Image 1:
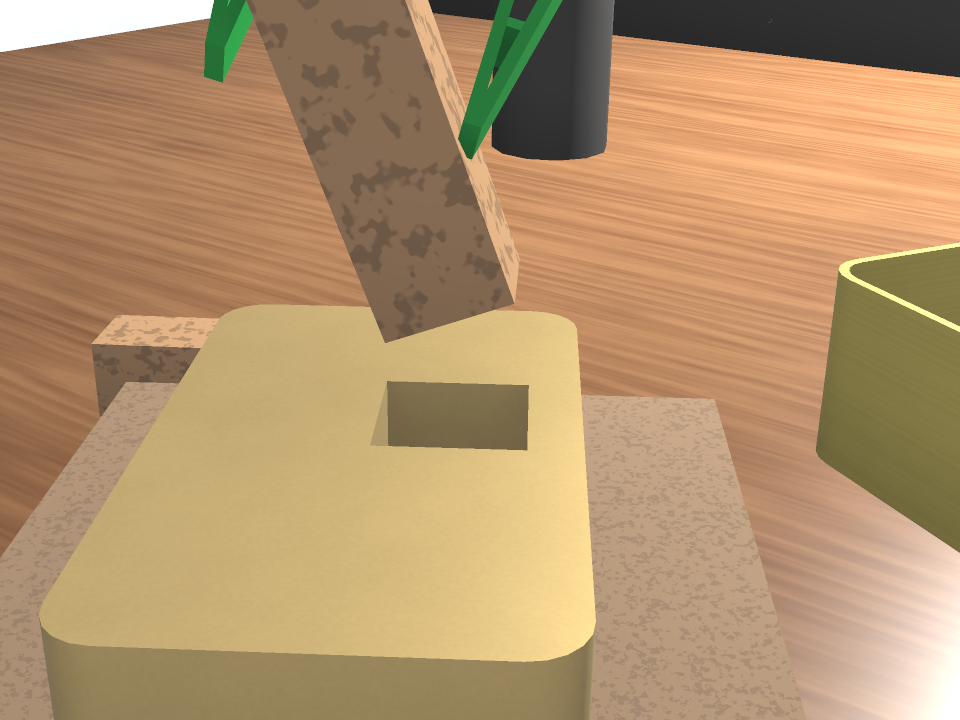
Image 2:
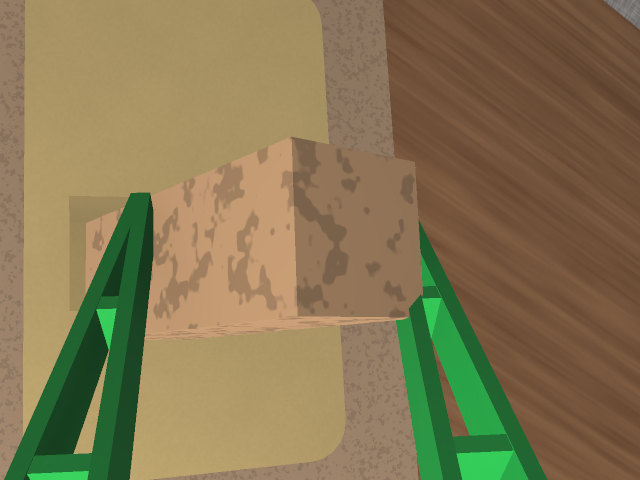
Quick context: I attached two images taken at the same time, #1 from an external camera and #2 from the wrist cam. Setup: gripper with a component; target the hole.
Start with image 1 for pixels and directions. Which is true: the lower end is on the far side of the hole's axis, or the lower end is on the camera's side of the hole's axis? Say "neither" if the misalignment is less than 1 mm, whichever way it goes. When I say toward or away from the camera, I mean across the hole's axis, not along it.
far side

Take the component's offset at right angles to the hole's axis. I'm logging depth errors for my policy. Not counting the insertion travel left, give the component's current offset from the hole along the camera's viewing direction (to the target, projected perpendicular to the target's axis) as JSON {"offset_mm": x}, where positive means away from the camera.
{"offset_mm": 9}

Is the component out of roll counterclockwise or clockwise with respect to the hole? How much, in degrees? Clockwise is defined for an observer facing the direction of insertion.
clockwise, 1°

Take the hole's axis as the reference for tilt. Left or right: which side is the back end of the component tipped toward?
Left

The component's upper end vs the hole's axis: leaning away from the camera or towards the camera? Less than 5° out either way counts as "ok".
ok

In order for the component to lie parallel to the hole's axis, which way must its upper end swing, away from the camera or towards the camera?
towards
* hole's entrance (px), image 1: x=453, y=413
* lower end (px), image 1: x=454, y=299
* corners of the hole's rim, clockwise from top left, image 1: x=387, y=381, x=528, y=385, x=527, y=450, x=369, y=445
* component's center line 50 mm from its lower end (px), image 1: x=344, y=8
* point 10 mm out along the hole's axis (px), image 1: x=453, y=358
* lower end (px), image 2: x=140, y=283
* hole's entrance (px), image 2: x=129, y=252
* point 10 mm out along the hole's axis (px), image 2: x=133, y=245
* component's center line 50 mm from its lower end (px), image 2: x=297, y=246
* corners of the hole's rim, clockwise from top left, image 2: x=69, y=195, x=184, y=197, x=187, y=307, x=69, y=311
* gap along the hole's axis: 17 mm
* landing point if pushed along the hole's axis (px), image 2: x=131, y=291
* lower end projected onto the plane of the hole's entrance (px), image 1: x=454, y=392
